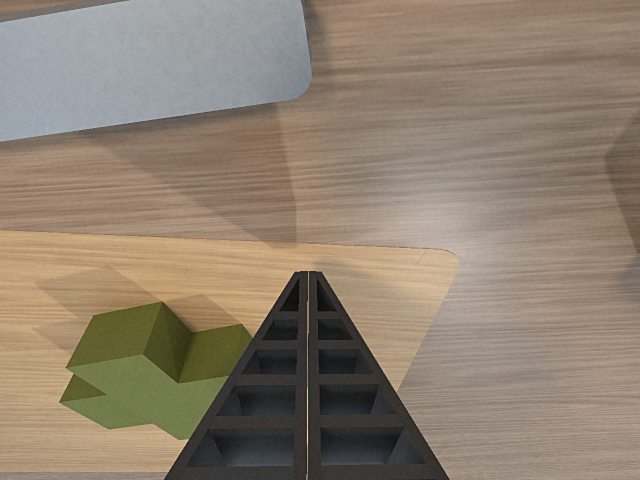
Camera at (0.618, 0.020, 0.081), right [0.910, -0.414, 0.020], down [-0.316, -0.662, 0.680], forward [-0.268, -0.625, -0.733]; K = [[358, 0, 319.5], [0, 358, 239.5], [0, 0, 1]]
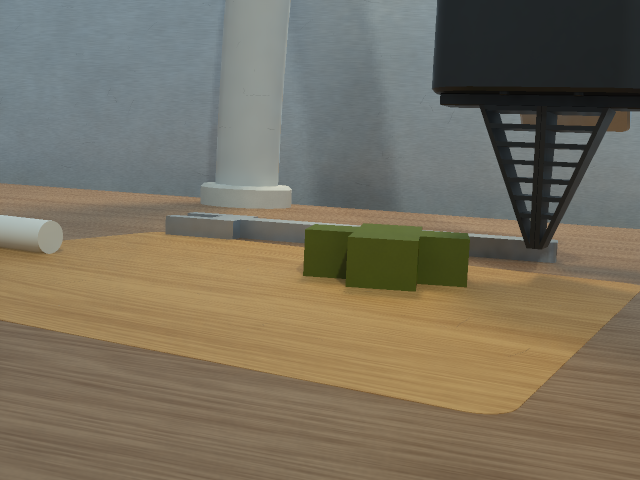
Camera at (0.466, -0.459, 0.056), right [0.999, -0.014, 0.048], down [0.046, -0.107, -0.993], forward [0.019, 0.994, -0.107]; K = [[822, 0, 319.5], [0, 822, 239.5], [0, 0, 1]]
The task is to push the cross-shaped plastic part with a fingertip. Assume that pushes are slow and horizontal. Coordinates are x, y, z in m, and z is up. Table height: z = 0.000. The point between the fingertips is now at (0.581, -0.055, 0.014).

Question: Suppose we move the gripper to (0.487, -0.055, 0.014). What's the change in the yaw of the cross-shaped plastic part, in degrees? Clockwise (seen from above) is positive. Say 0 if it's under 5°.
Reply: -49

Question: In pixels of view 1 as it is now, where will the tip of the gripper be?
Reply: (76, 362)

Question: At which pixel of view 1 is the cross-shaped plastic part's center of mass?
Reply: (171, 379)

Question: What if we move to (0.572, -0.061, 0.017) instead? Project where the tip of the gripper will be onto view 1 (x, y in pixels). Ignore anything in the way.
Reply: (289, 319)
